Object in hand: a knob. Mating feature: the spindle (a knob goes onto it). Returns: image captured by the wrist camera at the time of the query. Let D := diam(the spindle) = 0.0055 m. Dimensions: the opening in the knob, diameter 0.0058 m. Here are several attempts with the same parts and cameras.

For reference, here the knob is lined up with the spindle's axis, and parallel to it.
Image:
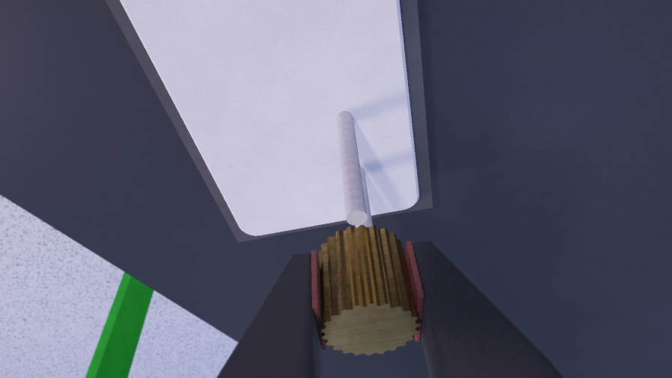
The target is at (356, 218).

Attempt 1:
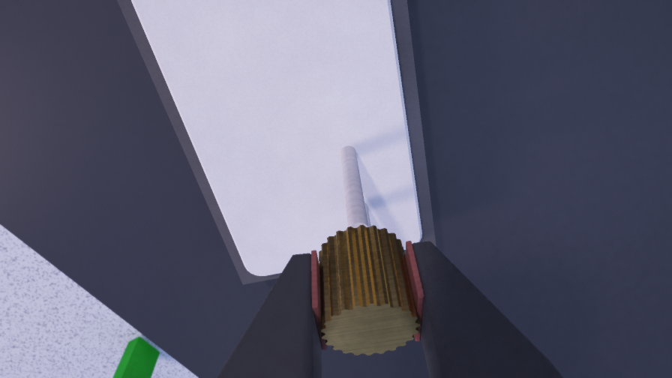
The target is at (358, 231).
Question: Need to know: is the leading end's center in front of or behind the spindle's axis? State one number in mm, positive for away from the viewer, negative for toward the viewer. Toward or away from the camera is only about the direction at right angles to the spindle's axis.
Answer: -3

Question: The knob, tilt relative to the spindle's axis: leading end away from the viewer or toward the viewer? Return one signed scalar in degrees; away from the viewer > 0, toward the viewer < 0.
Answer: -11

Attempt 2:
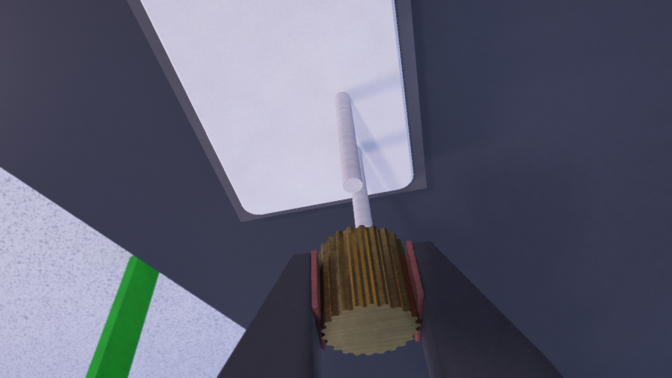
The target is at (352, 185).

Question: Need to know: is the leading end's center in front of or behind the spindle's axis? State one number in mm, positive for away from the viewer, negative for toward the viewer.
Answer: 0

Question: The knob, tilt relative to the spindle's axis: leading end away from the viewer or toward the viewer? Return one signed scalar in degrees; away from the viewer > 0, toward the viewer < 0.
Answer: 0

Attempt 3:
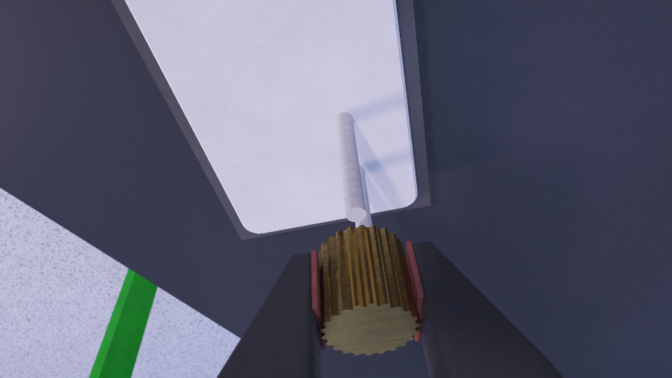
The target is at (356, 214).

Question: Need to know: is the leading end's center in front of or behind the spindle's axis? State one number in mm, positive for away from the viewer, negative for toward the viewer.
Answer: -3

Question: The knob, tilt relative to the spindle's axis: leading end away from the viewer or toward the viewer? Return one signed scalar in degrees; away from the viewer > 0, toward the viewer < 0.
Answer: 0

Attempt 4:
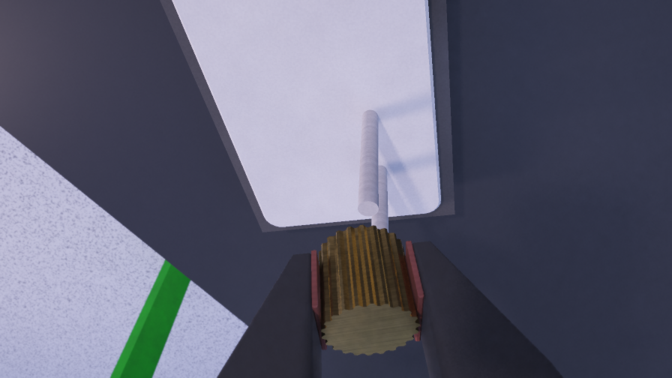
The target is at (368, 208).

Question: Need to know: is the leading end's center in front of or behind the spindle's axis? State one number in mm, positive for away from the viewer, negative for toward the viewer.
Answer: -1

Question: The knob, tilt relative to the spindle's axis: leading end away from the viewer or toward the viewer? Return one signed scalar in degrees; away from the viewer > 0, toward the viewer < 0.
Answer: -2

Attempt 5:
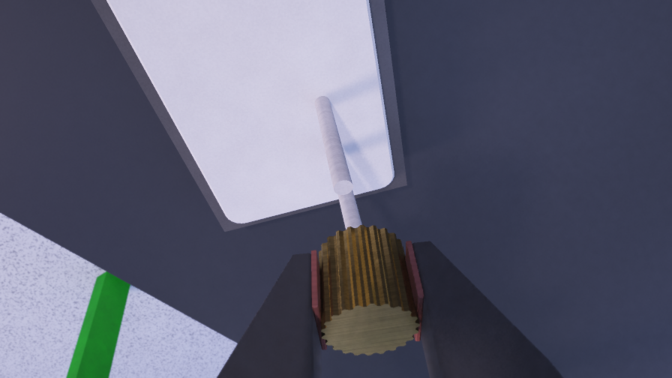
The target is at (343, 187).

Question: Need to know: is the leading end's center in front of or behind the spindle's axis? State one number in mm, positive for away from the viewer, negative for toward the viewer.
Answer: -1

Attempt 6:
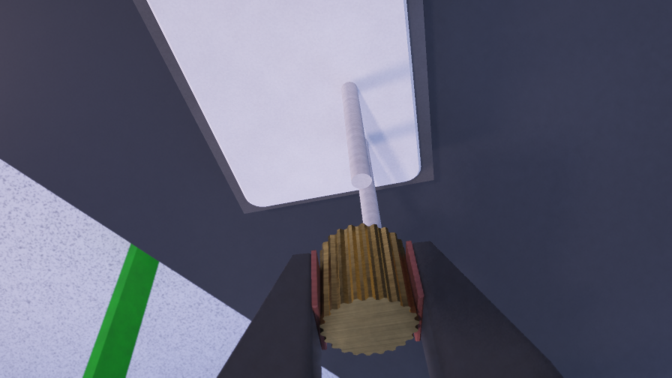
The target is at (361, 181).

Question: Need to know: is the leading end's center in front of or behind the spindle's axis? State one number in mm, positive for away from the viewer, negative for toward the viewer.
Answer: 3

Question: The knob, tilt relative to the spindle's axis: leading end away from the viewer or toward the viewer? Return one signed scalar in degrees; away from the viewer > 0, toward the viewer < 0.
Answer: 6

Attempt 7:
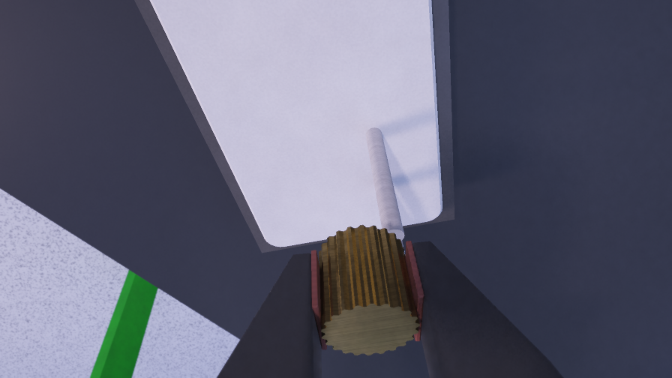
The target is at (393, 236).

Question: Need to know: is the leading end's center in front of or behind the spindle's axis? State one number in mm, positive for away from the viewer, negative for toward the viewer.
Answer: -7

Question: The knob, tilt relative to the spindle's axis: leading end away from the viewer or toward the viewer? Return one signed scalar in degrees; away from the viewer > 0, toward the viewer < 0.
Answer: 0
